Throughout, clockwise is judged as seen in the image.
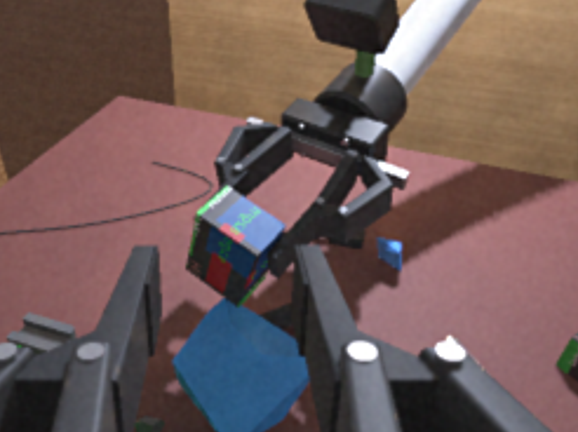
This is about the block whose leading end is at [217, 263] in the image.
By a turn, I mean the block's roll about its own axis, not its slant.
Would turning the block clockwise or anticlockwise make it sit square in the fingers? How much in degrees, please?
anticlockwise, 15°

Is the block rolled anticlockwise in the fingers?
no
